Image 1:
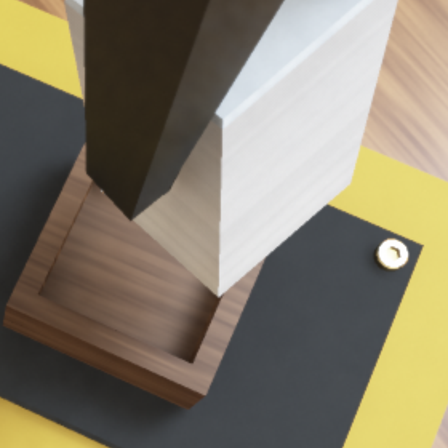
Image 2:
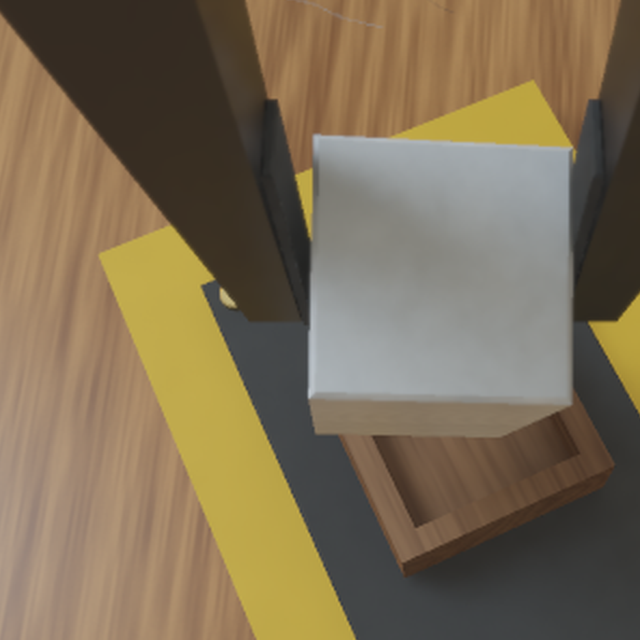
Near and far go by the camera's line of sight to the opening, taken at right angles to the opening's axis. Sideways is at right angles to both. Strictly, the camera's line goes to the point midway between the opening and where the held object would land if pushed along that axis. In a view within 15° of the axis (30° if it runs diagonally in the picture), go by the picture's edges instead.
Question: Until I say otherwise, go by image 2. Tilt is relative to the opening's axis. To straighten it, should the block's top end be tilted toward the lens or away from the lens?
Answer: Away from the lens, 14 degrees.

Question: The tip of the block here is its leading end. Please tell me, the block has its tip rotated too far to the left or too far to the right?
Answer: Too far to the left.

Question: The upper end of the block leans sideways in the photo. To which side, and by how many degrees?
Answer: Right, 6°

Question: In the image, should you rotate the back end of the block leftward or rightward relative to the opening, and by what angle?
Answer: Leftward, 6°

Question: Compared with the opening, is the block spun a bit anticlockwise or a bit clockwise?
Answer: clockwise

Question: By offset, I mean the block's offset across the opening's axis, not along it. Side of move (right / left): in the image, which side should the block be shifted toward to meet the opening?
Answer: Right

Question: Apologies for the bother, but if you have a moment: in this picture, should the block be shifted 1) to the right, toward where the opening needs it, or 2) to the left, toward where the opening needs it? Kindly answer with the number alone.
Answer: 1

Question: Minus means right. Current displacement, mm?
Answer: 8 mm

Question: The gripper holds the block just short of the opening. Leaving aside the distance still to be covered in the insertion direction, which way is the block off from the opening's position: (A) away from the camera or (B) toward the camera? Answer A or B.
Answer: A

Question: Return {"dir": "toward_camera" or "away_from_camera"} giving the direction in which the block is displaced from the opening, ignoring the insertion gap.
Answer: {"dir": "away_from_camera"}

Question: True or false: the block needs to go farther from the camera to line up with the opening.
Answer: False
